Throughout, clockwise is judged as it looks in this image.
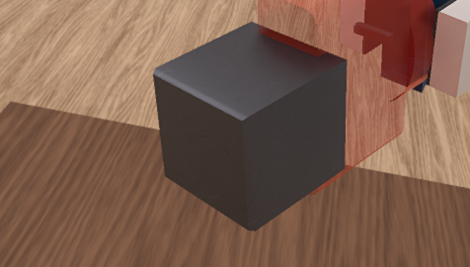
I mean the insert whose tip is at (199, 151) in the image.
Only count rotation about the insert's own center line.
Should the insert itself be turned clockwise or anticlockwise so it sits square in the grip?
Clockwise
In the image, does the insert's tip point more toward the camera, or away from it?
Toward
